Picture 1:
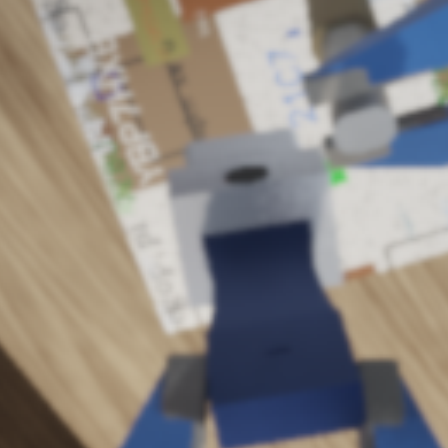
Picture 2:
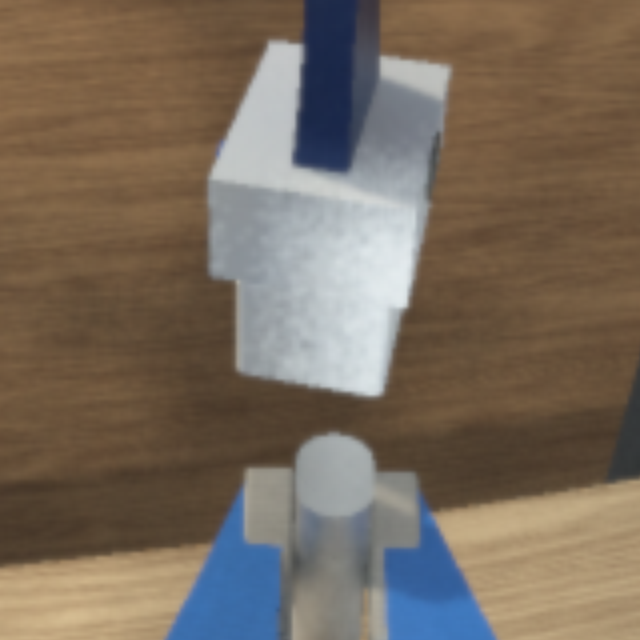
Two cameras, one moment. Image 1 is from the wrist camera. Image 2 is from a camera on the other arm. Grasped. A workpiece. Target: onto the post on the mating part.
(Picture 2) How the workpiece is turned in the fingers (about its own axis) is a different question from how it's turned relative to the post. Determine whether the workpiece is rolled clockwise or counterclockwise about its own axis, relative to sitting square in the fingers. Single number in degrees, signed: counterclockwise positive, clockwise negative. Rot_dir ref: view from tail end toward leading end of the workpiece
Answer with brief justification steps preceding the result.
Across its leading end, its midline runs from (256, 312) to (396, 335)
Square in the fingers, that would run from (260, 304) to (393, 343)
So it's rolled about 10° counterclockwise
Answer: 10
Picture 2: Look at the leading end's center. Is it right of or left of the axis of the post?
left
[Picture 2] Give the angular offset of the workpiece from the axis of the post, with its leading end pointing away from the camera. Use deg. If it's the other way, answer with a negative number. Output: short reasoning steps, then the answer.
If it were straight, the workpiece would be seen about 51° from end-on
It's seen about 46° from end-on
Its tail end leans 51 - 46 = 5° closer to the camera, so its leading end points farther from the camera
Answer: 5
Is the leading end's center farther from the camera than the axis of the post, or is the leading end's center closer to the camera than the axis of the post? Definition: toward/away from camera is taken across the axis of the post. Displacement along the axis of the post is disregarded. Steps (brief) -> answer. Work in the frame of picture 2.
Picture 2: leading end at (326, 323), post at (335, 474)
Picture 1: leading end at (245, 175), post at (364, 130)
Let g be the gap along the axis, d the offset away from picture 2's camera, and s the offset to the right in picture 2
s ≈ -2.1 mm
In picture 2 it looks 19.1 mm out along the axis: 0.7 g + 0.71 d + 0.01 s = 19.1
In picture 1 it looks -25.4 mm across the axis (right is positive): -1.0 d - 0.06 s = -25.4
Solving: g = 1.4 mm, d = 25.5 mm
Answer: farther
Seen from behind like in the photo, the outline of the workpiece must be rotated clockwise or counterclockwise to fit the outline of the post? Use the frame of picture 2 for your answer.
counterclockwise
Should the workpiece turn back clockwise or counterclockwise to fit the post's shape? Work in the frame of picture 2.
counterclockwise
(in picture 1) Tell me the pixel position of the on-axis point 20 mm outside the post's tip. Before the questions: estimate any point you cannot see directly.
(372, 170)
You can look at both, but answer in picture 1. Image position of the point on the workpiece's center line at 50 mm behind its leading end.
(266, 290)
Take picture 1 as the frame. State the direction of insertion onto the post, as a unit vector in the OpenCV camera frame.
[-0.04, -0.40, 0.92]
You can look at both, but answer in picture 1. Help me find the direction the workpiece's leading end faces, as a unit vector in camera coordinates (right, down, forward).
[-0.13, -0.37, 0.92]
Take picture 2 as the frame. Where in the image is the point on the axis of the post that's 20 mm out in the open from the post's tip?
(343, 338)
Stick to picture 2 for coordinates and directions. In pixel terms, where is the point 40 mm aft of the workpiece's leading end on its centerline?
(341, 57)
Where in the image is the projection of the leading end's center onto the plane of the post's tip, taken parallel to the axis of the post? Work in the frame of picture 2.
(325, 331)
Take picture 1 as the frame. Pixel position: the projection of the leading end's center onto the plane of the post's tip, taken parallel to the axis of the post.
(246, 172)
